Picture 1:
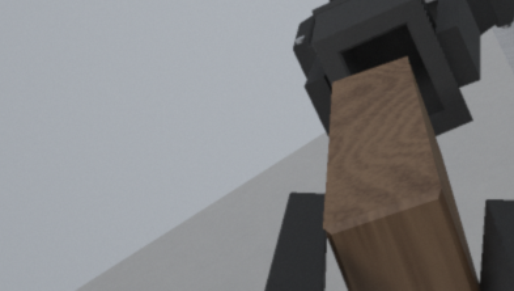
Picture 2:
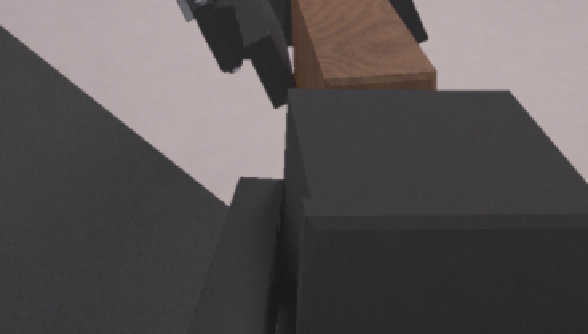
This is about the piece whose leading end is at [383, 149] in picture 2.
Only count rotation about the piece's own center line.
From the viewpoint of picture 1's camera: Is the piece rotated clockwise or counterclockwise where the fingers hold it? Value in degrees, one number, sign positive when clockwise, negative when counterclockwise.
-22
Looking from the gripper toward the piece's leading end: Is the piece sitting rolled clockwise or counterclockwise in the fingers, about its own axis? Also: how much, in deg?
counterclockwise, 22 degrees
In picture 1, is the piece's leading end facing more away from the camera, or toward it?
away
